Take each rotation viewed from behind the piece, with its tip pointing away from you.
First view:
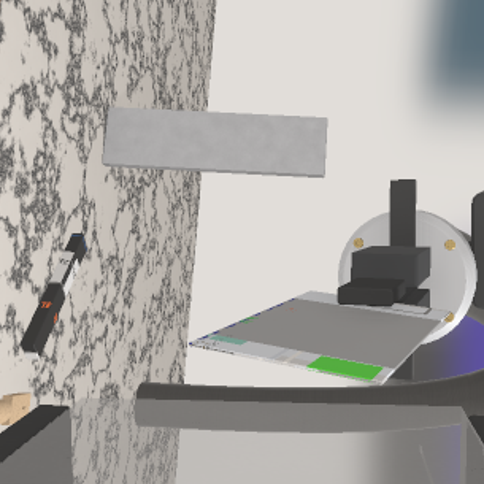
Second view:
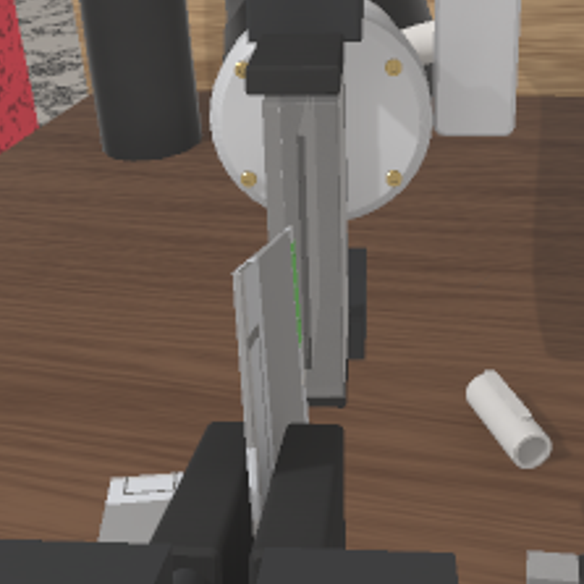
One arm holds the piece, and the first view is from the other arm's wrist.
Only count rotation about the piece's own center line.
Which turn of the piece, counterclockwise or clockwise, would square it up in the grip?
clockwise
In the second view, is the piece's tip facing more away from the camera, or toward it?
away
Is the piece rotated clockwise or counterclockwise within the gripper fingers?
counterclockwise
